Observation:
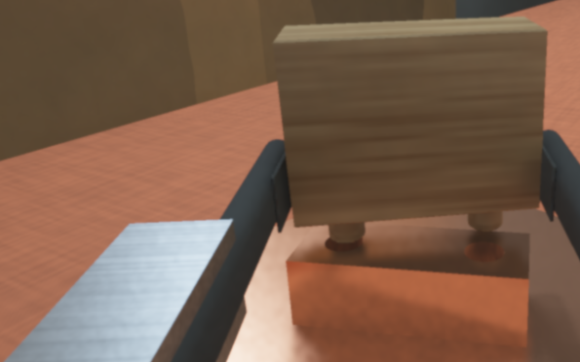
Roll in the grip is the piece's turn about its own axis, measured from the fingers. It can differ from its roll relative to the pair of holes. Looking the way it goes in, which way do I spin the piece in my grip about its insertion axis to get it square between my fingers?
Clockwise
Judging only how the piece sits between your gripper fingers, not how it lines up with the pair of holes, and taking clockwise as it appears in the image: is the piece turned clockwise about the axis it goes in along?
No
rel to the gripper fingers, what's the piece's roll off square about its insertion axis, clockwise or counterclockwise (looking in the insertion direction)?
counterclockwise
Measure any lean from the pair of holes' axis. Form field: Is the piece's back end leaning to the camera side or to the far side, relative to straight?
The back end leans 2.7° to the camera side.
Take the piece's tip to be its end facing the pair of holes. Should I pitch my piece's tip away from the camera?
No.
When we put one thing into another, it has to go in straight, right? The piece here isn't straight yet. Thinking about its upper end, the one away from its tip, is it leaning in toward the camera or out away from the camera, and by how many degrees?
In toward the camera, 2.7 degrees.
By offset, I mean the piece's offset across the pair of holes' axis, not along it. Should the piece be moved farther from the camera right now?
No
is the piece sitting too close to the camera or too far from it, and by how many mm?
too far from the camera, 6 mm
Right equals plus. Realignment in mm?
-1 mm
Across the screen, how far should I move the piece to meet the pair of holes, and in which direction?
1 mm to the left
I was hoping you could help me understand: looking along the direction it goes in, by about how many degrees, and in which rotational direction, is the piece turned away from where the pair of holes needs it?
16.8° counterclockwise
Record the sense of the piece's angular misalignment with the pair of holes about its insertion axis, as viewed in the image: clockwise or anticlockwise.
anticlockwise
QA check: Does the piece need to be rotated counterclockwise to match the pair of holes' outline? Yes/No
No
